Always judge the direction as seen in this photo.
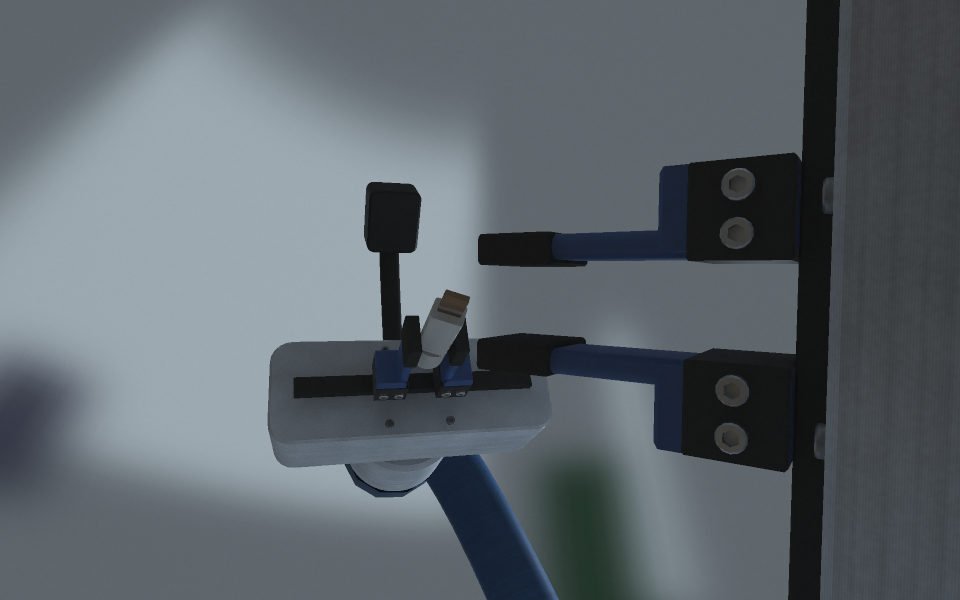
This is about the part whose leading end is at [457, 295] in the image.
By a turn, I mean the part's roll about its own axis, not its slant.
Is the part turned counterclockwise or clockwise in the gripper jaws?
Clockwise
